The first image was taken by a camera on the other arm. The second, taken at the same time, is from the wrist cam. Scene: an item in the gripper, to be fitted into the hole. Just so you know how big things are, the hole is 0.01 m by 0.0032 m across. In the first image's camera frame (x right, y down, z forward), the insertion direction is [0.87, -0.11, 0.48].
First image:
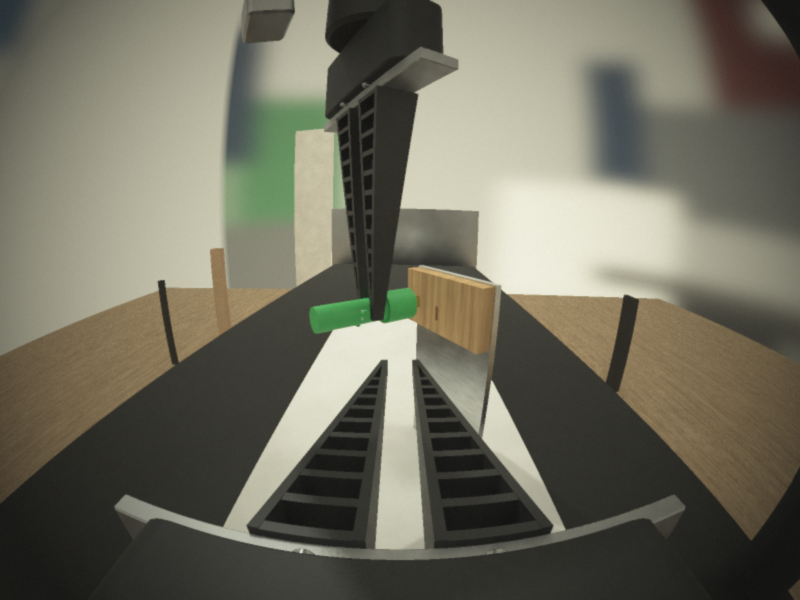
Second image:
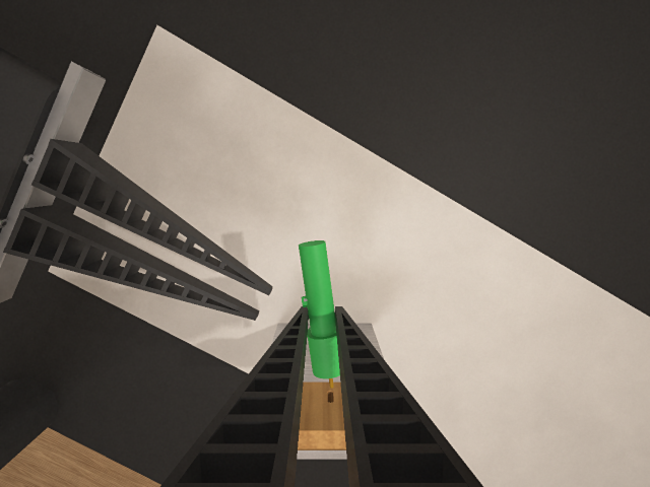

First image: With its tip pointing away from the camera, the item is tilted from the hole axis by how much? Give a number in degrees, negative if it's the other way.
7.0
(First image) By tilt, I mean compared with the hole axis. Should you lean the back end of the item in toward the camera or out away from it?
away
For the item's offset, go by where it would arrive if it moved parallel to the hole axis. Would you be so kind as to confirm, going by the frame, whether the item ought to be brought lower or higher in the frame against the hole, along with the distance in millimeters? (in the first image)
Lower, 10.3 mm
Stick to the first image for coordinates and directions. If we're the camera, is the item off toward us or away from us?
toward us
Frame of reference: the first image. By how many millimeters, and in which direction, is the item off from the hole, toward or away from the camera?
3.2 mm toward the camera
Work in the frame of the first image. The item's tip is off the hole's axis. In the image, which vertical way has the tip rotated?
Up
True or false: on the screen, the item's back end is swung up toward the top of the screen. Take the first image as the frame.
False
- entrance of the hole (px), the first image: x=436, y=314
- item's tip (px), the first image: x=418, y=301
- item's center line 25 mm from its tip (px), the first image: x=387, y=306
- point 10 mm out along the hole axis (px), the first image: x=424, y=316
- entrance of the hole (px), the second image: x=330, y=396
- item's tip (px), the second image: x=331, y=383
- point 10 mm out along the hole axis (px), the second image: x=330, y=379
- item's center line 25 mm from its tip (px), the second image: x=325, y=337
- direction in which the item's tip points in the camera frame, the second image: [0.13, 0.98, 0.16]
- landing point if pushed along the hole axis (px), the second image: x=331, y=409
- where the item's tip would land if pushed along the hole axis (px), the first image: x=436, y=298
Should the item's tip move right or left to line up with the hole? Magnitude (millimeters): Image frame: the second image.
0.5 mm left
